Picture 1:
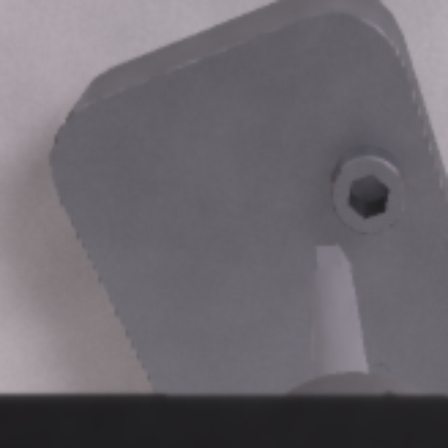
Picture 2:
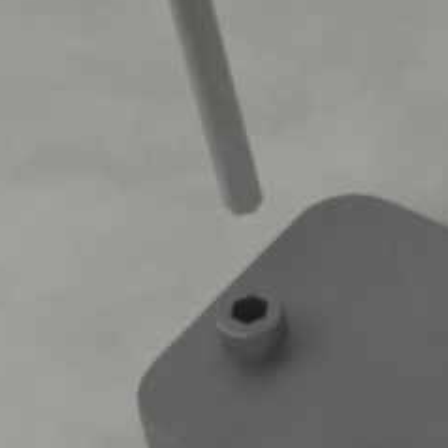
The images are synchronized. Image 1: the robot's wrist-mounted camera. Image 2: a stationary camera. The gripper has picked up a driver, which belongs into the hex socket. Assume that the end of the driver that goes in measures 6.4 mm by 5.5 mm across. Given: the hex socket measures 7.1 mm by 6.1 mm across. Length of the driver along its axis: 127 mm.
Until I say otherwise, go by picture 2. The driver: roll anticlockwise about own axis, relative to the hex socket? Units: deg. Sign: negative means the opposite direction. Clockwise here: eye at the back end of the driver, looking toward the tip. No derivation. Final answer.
-18
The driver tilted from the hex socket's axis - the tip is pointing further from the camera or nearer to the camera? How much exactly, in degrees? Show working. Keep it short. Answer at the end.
Tip at [244, 204]
30 mm back along its center line: [205, 60]
If it were straight, that would be at [216, 64]
The difference has a component of 6.9 px further from the camera
At about 4.22 px/mm, that's 6.9 / 4.22 = 1.6 mm
Its back end leans asin(1.6 / 30) = 3° that way, so its tip points nearer to the camera
Final answer: 3° nearer
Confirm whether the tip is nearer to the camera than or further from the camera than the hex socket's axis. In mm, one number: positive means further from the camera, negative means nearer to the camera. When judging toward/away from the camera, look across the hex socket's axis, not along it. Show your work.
Picture 2: tip at [244, 204], hex socket at [249, 309]
Picture 1: tip at [328, 264], hex socket at [368, 196]
Let g be the gap along the axis, d the offset away from picture 2's camera, and s the offset to the right in picture 2
s ≈ 2.6 mm
In picture 2 it looks 16.7 mm out along the axis: 0.69 g + 0.72 d = 16.7
In picture 1 it looks -5.6 mm across the axis (right is positive): 0.92 d - 0.38 s = -5.6
Solving: g = 29.4 mm, d = -5.0 mm
Final answer: -5.0
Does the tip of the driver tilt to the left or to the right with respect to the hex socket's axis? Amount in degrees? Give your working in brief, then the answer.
Tip at [244, 204]
30 mm back along its center line: [205, 60]
If it were straight, that would be at [216, 64]
The difference has a component of 9.3 px to the left
At about 6.62 px/mm, that's 9.3 / 6.62 = 1.4 mm
Its back end leans asin(1.4 / 30) = 3° that way, so its tip points to the right
Final answer: 3° right
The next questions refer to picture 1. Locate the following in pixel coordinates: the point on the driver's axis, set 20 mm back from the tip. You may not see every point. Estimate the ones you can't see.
[334, 315]
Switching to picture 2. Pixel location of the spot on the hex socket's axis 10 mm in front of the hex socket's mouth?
[241, 269]
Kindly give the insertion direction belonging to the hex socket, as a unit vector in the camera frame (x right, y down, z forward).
[0.05, 0.72, 0.69]
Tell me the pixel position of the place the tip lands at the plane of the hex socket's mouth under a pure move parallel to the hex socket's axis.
[268, 327]
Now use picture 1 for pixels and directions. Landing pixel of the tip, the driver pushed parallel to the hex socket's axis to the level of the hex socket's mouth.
[333, 199]
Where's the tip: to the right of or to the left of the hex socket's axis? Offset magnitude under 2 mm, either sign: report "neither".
left
